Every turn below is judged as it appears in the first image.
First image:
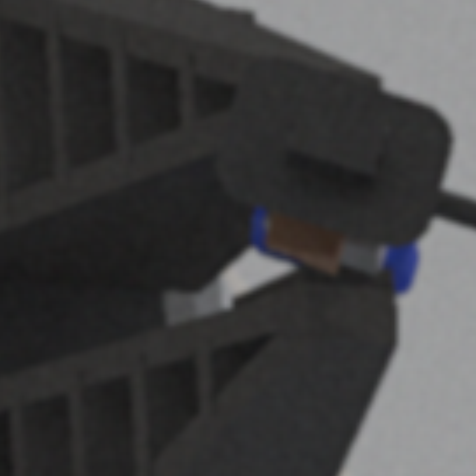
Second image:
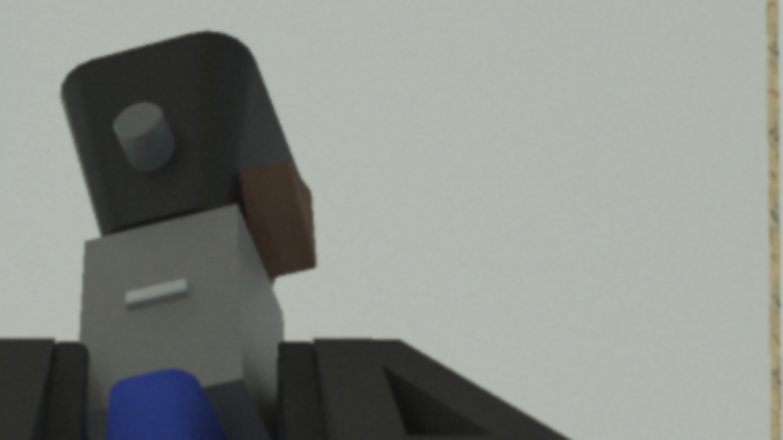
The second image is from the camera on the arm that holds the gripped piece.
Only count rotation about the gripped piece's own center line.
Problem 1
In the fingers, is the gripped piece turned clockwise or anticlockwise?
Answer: Clockwise
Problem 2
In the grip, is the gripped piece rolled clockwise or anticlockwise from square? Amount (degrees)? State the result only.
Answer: 18.3 degrees clockwise
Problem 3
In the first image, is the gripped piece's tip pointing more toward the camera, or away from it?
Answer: Toward
